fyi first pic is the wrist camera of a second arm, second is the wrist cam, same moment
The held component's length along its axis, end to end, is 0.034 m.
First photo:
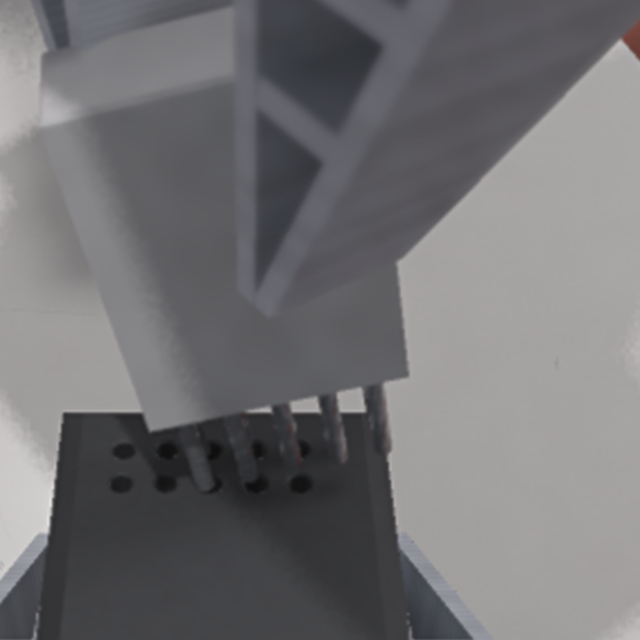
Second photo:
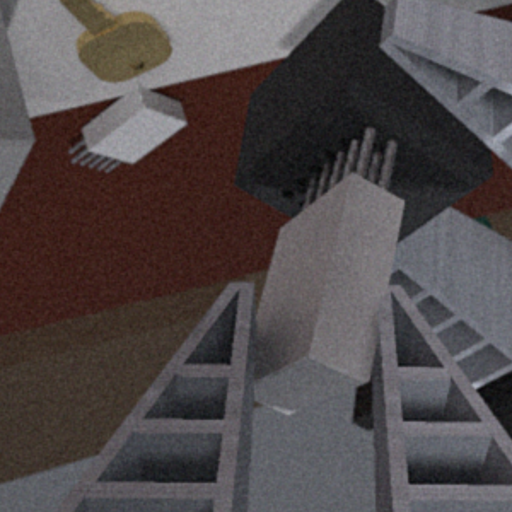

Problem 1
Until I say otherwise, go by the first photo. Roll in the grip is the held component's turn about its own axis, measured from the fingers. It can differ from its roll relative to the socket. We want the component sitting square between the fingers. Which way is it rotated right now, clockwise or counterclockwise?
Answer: Right now it's rotated clockwise, by 30.4°.
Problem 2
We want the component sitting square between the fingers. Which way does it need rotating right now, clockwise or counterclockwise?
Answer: It needs rotating counterclockwise, by 30.4°.
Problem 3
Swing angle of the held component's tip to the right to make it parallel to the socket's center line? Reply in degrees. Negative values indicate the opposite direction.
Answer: -11.6
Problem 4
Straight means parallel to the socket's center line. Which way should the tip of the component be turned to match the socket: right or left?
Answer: Left
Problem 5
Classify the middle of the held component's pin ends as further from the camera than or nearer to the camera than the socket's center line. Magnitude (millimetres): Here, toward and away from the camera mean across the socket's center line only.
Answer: Further, 0.4 mm
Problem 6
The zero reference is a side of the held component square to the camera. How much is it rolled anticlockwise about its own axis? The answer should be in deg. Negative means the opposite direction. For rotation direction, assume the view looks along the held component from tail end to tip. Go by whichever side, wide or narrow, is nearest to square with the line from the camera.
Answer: -2.1
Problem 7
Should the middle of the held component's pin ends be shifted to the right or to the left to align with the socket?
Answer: Left
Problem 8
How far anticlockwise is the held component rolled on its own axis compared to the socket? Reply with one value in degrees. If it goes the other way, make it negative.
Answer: 5.3
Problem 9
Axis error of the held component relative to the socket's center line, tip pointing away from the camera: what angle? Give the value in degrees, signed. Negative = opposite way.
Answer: -0.5
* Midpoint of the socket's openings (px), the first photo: (210, 465)
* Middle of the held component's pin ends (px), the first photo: (291, 450)
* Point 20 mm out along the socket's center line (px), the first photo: (208, 267)
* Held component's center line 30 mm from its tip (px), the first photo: (212, 112)
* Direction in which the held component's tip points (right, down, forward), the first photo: [0.20, 0.64, 0.74]
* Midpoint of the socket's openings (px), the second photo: (325, 175)
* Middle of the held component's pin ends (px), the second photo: (352, 160)
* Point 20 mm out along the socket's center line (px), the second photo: (315, 287)
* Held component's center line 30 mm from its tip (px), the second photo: (305, 357)
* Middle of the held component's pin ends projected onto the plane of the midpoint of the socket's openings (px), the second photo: (353, 151)
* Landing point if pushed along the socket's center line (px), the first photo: (290, 464)
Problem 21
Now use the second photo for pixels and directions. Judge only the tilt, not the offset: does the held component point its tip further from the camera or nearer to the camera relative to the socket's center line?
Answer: Nearer
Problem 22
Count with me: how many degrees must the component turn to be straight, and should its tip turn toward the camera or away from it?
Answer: 8.9 degrees, away from the camera.
